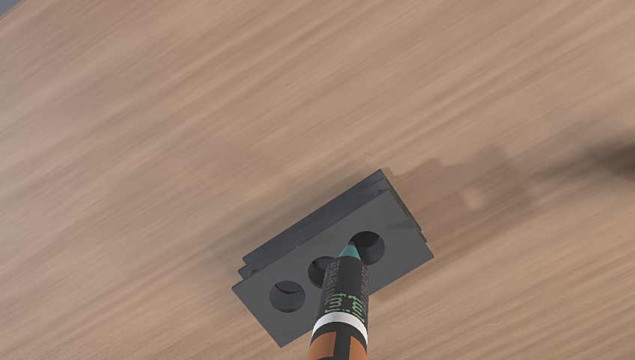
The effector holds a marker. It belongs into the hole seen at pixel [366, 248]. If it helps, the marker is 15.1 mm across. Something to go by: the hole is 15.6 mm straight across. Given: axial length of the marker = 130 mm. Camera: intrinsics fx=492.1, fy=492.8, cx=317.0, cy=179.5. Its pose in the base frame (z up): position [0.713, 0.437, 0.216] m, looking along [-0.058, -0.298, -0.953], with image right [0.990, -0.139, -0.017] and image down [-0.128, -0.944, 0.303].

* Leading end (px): x=351, y=242
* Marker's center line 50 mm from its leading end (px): x=342, y=314
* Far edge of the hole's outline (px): x=368, y=265
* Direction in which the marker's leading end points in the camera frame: [0.12, -0.30, 0.95]
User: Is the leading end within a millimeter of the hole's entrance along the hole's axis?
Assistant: No
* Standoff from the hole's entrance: 8.7 mm
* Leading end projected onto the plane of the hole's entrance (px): x=350, y=233
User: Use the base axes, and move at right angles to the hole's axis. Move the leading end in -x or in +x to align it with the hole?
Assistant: +x
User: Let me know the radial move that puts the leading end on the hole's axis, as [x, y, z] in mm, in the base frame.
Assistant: [5.8, -7.3, 0.0]
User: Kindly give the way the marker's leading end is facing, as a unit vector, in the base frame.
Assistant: [0.10, -0.01, -0.99]
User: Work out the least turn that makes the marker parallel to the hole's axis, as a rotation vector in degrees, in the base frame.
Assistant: [1, 6, 0]
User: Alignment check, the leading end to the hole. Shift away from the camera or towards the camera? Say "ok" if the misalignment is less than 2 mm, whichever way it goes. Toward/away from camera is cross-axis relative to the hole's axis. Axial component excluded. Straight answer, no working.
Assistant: Away
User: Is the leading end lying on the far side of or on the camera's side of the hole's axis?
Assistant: Camera's side
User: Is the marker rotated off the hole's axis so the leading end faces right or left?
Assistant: Right
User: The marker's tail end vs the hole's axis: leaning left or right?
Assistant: Left
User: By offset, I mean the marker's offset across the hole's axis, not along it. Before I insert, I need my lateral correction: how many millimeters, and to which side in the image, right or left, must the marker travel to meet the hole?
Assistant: 5.6 mm, right
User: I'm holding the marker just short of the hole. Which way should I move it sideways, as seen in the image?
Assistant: Right.
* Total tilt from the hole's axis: 5.8 degrees
